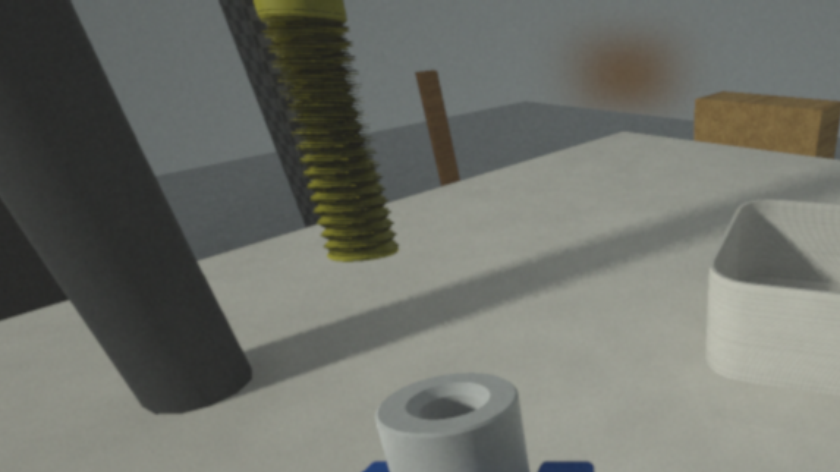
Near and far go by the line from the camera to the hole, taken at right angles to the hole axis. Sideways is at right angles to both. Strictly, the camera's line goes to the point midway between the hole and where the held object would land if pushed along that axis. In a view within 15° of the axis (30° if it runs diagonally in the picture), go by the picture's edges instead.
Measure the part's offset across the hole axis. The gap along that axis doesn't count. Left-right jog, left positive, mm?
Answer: -5.8 mm

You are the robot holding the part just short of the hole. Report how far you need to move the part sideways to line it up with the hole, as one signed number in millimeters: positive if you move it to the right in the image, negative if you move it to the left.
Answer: +5.8 mm

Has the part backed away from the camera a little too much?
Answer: No
